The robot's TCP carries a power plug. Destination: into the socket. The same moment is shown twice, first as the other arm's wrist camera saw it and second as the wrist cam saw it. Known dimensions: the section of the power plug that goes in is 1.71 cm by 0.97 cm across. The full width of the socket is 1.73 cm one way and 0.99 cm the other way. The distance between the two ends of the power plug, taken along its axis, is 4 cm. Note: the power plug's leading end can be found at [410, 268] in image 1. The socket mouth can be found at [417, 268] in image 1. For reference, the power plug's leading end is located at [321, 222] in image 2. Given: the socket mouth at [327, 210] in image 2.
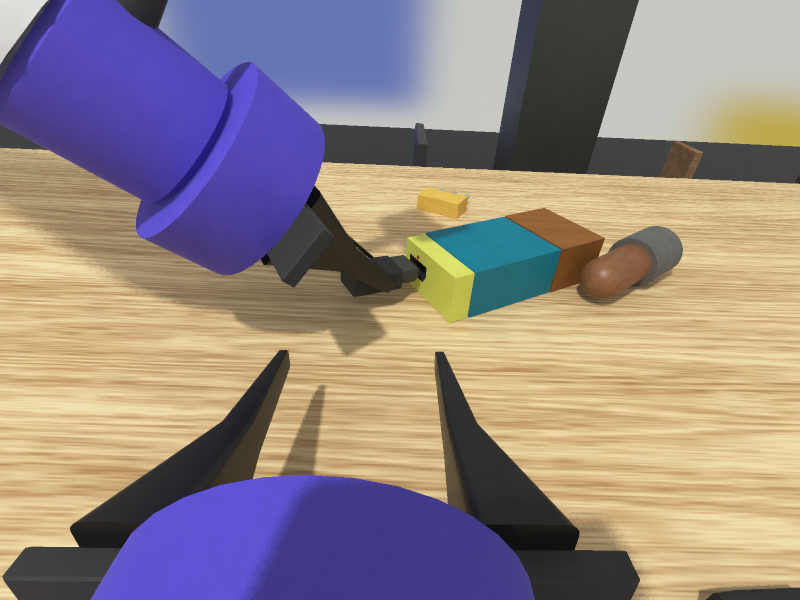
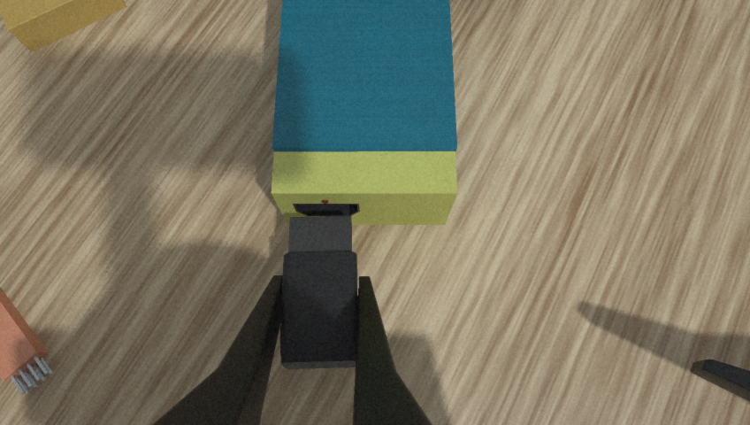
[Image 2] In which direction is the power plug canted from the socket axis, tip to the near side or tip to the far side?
far side

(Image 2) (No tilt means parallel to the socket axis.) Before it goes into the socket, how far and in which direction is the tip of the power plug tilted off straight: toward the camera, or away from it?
5° away from the camera

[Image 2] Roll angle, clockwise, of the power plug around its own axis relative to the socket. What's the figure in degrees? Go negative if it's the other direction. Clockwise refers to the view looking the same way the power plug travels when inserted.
1

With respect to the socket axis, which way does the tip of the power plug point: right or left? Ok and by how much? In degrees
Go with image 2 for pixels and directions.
left, 1°
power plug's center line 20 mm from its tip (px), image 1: [380, 274]
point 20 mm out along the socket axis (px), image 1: [386, 276]
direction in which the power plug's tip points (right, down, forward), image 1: [0.86, -0.18, 0.48]
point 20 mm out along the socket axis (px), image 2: [325, 278]
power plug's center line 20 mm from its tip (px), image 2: [321, 290]
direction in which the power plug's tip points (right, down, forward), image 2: [-0.03, -0.91, 0.41]
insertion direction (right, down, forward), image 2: [0.00, -0.95, 0.32]
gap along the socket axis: 3.8 mm
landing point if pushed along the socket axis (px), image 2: [322, 210]
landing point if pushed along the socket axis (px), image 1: [416, 267]

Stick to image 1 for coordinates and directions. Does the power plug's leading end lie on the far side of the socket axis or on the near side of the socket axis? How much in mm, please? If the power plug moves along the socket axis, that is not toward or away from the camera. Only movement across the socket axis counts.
far side, 1.3 mm

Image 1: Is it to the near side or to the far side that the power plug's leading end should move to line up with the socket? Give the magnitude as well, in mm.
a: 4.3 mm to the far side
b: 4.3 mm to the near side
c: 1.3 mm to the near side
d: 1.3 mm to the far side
c
